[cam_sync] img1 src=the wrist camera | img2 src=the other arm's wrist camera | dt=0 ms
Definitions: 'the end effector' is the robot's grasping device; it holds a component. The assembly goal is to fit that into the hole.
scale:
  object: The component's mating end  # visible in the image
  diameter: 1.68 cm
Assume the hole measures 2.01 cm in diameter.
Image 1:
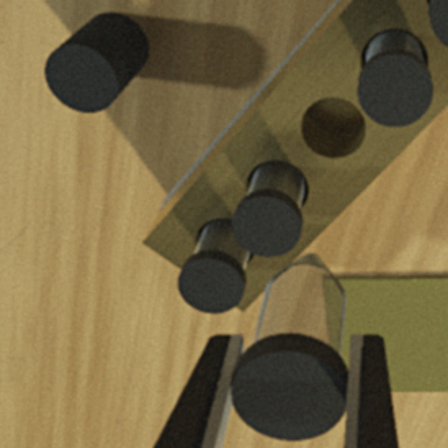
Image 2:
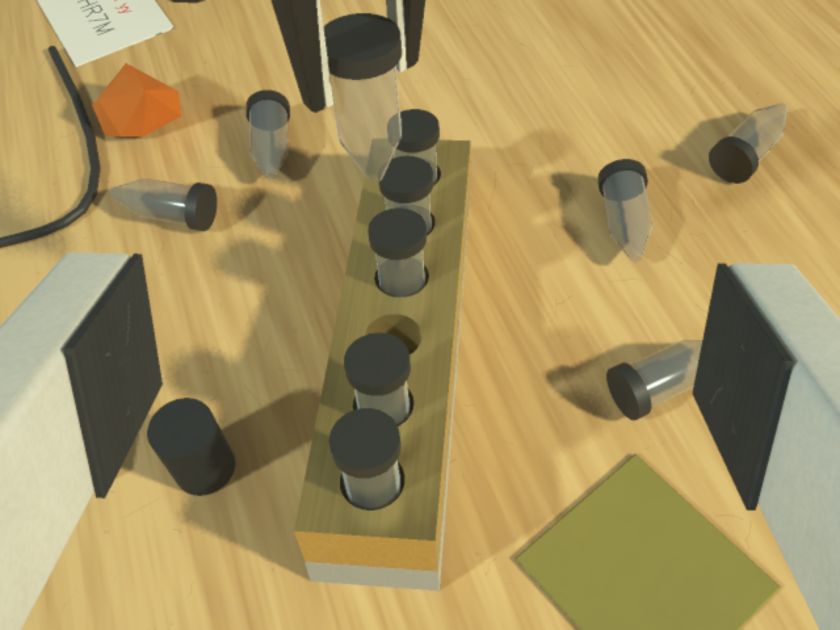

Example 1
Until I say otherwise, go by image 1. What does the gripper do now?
It's lined up and straight, so push it straight in.
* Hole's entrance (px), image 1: [333, 128]
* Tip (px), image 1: [311, 260]
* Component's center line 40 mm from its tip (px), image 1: [292, 380]
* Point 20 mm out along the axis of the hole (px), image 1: [329, 155]
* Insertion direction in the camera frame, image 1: [0.00, -0.48, 0.88]
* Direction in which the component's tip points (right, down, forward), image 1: [0.00, -0.48, 0.88]
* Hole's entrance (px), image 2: [393, 336]
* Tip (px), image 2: [375, 177]
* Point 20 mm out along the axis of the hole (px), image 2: [388, 299]
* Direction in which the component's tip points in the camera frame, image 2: [0.05, 0.63, 0.77]
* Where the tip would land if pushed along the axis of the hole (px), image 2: [393, 339]
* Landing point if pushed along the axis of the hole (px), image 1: [332, 131]
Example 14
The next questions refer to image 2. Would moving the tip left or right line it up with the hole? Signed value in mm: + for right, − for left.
-0.2
